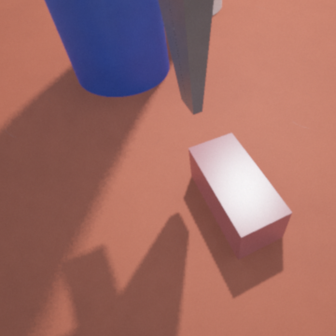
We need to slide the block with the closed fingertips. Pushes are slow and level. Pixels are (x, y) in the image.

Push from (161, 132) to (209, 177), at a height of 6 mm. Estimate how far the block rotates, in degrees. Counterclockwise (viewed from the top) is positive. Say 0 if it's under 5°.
0
